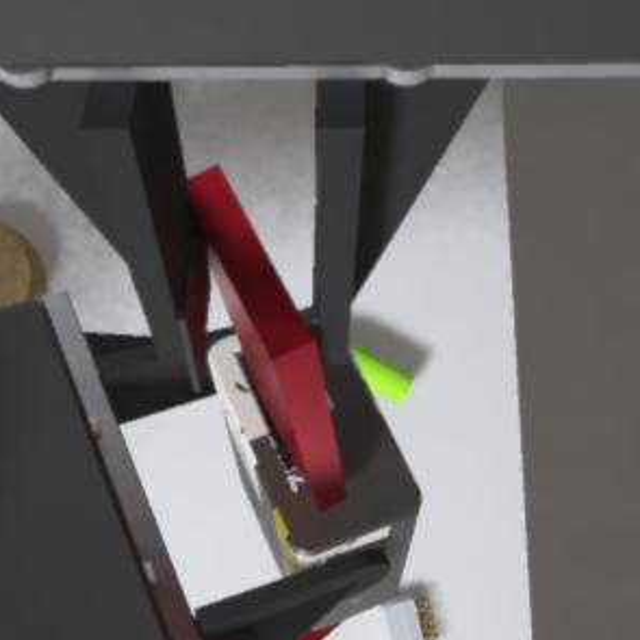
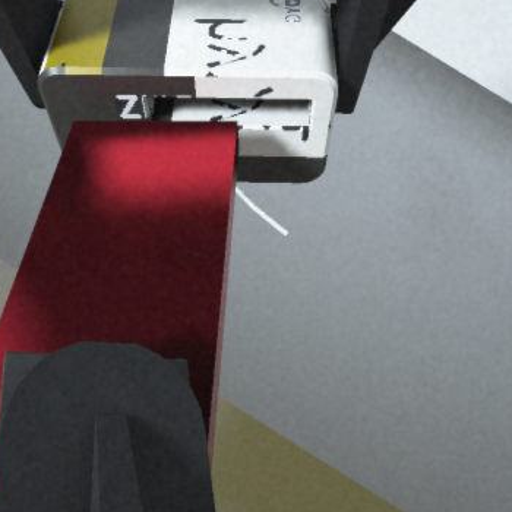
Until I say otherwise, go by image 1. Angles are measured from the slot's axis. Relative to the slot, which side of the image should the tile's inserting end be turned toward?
Left
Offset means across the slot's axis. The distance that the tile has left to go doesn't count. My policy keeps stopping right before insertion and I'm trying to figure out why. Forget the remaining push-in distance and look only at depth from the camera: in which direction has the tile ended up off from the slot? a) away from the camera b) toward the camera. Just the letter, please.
b
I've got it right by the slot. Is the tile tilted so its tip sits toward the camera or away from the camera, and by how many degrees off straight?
Tip away from the camera, 3.2°
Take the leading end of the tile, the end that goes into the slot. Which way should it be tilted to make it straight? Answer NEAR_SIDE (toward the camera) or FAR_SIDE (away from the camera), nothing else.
NEAR_SIDE
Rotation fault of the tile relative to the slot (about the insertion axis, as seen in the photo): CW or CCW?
CCW
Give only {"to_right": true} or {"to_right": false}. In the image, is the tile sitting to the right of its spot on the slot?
{"to_right": true}
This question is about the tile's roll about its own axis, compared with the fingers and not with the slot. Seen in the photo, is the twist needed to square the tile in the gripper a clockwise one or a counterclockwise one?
It's a clockwise twist.
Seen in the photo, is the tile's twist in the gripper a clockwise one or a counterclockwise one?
It's a counterclockwise twist.
